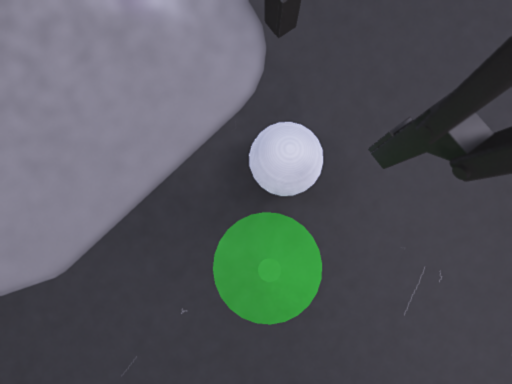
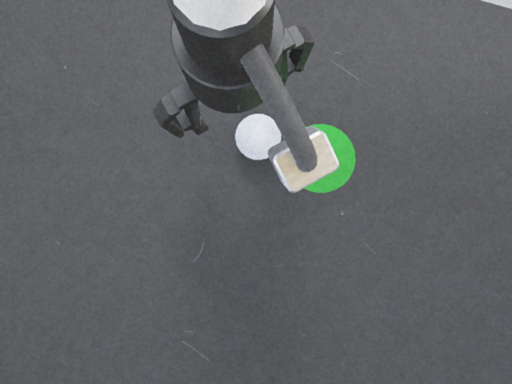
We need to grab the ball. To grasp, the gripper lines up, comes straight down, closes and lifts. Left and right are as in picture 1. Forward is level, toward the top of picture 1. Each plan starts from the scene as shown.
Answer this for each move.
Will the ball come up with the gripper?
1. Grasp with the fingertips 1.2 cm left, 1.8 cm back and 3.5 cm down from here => No
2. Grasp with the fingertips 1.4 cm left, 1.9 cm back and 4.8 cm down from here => Yes
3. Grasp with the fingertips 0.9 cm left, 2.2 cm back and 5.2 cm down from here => Yes
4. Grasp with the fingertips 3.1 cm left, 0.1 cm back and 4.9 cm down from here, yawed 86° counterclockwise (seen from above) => No
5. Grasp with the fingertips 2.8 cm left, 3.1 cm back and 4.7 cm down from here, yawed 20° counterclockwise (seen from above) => No
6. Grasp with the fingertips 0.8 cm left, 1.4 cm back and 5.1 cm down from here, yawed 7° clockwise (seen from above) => Yes
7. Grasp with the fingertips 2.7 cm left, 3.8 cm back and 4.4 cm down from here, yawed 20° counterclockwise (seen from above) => No
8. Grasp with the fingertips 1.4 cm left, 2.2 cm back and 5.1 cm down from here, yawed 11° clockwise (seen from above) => Yes
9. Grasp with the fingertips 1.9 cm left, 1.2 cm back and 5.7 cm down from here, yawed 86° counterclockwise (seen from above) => Yes
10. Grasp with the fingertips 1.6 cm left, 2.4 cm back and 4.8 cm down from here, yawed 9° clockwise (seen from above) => Yes
